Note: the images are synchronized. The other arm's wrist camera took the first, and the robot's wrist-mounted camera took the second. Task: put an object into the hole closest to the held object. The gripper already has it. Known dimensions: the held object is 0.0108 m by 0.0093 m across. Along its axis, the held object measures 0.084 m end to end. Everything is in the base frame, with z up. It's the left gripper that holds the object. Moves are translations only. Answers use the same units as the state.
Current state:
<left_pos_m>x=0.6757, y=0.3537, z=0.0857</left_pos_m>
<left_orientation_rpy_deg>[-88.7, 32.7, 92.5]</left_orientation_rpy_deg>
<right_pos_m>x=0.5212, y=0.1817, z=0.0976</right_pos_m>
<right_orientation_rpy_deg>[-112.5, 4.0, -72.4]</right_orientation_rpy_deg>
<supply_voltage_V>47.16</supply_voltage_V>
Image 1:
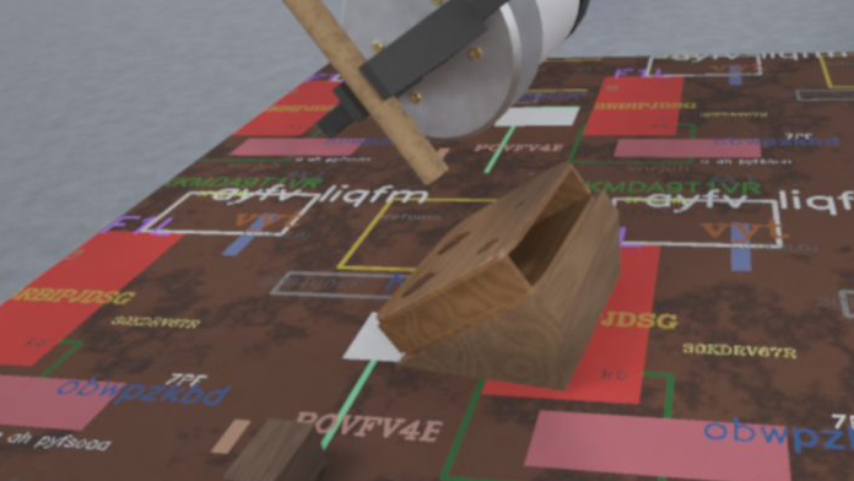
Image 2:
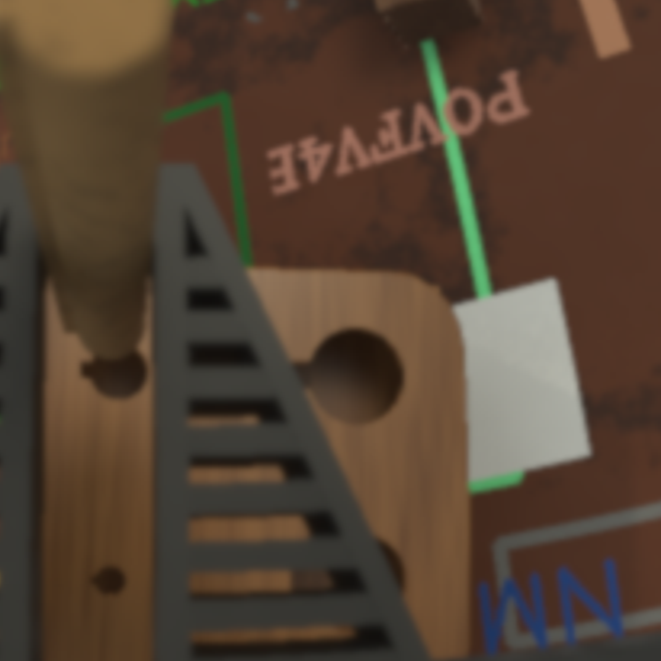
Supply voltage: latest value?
47.16 V
